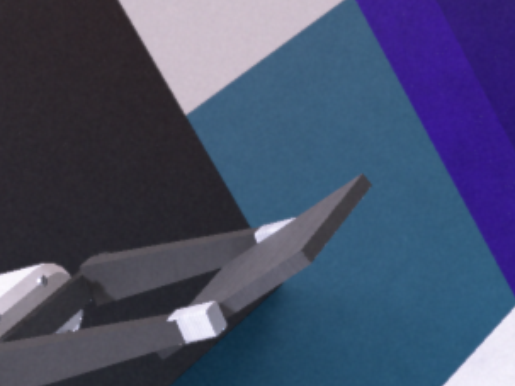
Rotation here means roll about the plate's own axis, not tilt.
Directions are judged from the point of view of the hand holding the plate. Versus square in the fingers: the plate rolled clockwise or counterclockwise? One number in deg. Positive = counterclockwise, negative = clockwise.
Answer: -3
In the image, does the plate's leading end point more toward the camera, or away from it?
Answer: Toward
